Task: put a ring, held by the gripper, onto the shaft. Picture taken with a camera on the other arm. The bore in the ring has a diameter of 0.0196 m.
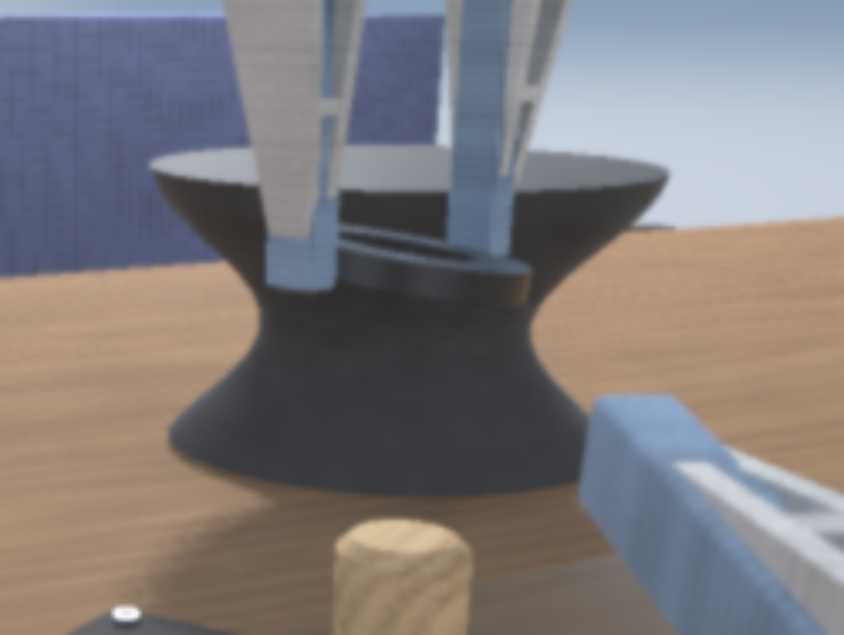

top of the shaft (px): (404, 536)
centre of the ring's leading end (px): (394, 278)
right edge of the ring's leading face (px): (524, 302)
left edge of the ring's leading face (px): (269, 255)
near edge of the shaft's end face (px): (403, 552)
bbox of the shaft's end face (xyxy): [350, 520, 457, 552]
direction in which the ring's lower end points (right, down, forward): [-0.15, 0.95, 0.28]
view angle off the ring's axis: 83.4°
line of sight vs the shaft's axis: 72.5°
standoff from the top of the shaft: 37.3 mm
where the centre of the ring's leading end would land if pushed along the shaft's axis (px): (380, 545)
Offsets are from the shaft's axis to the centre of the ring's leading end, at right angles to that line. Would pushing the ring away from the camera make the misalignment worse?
No
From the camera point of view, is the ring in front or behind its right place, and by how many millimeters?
In front, 4.8 mm
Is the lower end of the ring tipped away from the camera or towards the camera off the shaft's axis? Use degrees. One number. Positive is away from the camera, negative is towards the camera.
-2.1
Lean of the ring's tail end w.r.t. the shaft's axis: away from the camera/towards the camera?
away
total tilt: 9.0°
